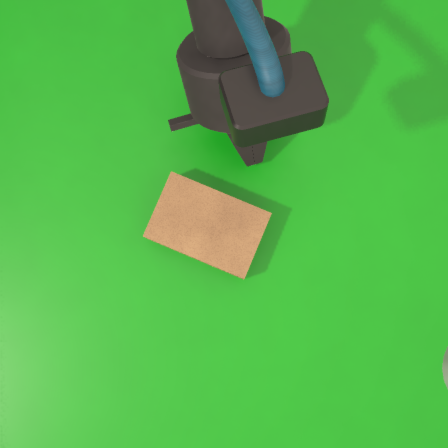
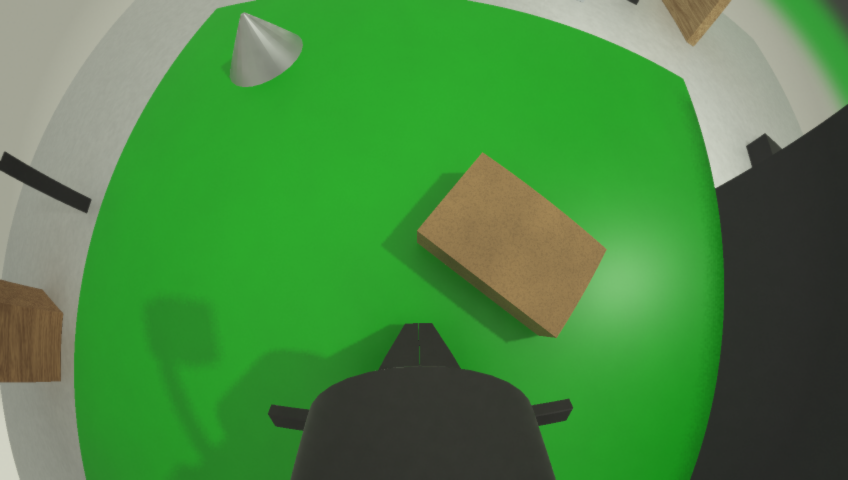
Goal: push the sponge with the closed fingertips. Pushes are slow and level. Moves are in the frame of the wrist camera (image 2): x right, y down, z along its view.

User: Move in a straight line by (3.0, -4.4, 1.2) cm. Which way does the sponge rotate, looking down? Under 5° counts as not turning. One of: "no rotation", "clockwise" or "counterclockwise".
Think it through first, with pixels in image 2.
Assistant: The push goes from (418, 326) to (472, 244).
In image 2, it goes mostly up.
The center of mass is at (513, 246).
The push's line passes left of the center of mass.
Pushing up, left of the center of mass, turns it clockwise.
Answer: clockwise
